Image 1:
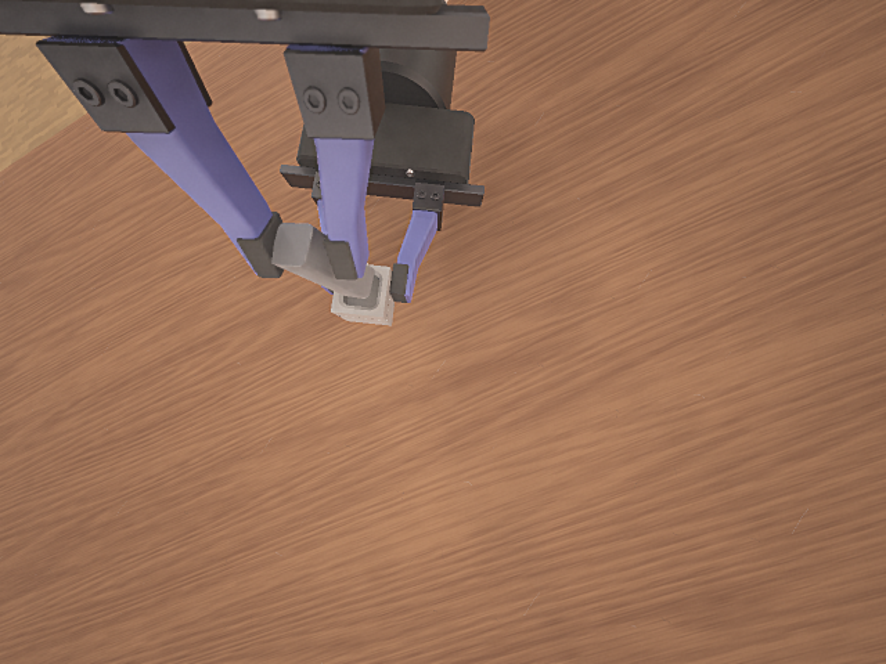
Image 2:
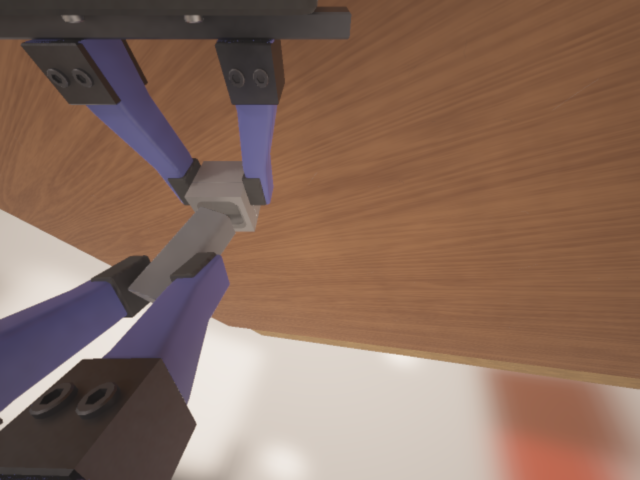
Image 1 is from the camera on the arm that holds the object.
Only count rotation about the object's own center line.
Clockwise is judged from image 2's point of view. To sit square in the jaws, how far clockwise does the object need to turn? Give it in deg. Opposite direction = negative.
-10
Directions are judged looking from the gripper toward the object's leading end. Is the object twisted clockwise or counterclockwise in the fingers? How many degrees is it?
Clockwise, 10 deg
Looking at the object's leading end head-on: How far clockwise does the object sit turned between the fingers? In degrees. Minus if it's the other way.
-10
